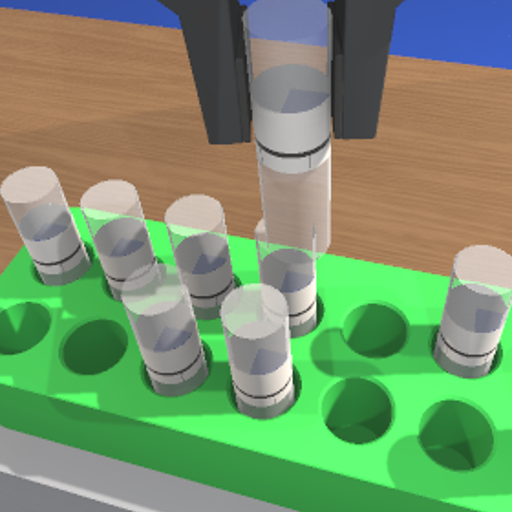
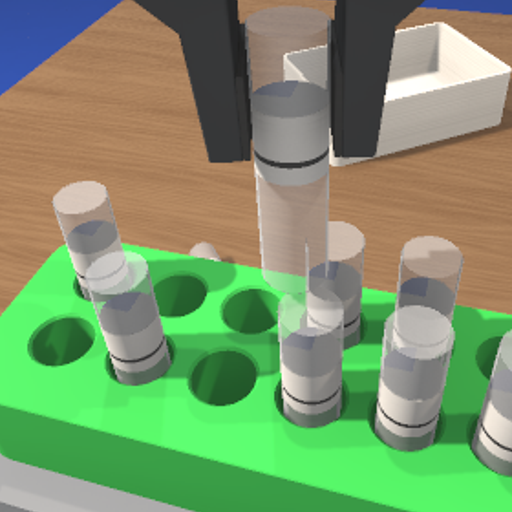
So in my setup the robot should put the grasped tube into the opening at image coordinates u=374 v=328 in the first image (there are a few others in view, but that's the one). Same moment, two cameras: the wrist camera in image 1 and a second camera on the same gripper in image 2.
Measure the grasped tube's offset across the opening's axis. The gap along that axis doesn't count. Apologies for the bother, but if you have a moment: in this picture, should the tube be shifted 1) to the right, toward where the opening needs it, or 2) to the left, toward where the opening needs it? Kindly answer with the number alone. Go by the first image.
1

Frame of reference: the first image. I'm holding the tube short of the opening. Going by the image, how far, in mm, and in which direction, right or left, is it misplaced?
22.0 mm, left

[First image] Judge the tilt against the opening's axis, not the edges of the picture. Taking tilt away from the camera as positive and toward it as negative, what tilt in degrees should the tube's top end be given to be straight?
+2°

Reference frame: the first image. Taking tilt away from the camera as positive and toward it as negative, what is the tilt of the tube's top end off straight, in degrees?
-2°

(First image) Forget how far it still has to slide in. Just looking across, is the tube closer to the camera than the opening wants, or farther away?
closer

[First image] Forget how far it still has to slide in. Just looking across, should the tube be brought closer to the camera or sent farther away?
farther away

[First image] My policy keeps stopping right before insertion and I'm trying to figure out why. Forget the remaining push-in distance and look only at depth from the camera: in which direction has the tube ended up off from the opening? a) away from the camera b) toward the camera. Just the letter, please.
b
